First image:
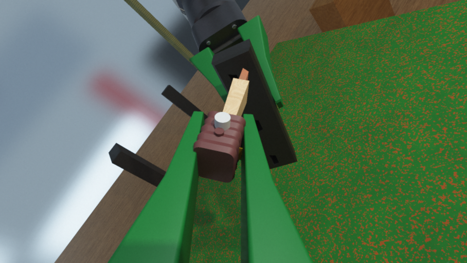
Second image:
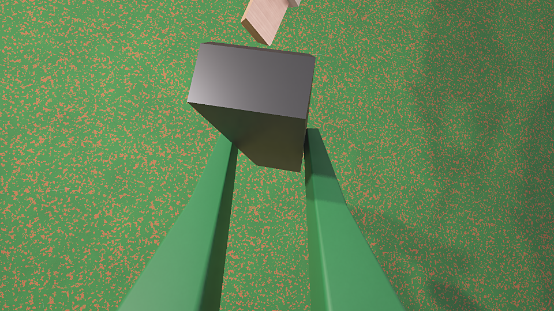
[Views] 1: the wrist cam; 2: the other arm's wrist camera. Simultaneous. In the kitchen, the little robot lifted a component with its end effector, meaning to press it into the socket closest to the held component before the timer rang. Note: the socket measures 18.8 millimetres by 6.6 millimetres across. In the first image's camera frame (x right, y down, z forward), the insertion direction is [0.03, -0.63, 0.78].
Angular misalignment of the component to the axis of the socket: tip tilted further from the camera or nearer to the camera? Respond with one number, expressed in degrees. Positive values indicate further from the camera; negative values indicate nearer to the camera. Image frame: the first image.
-5
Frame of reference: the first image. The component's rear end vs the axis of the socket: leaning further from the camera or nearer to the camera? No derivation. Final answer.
Further
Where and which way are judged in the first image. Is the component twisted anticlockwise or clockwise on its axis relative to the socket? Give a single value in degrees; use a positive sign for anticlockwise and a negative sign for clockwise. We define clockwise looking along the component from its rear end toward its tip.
-29
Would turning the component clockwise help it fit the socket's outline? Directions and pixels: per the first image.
No.
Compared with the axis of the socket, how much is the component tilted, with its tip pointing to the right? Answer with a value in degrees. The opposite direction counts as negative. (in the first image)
+11
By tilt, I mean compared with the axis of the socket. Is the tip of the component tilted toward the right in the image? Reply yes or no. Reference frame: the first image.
yes
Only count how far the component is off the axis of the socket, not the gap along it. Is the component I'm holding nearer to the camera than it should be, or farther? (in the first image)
It's nearer than it should be.
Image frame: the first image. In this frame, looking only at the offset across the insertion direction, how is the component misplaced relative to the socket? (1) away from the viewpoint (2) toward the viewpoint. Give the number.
2
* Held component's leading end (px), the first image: (245, 77)
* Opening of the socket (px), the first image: (236, 82)
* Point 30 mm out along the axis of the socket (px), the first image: (235, 100)
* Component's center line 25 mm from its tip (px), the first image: (238, 95)
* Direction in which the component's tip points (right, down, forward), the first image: [0.22, -0.68, 0.70]
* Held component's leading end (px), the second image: (253, 32)
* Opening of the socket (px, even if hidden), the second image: (279, 79)
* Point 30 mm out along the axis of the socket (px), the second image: (292, 8)
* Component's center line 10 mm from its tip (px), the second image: (264, 9)
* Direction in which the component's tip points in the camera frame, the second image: [-0.38, 0.92, -0.13]
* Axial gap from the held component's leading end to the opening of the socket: 13.2 mm
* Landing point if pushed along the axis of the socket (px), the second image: (247, 66)
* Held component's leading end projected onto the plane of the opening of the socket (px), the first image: (244, 69)
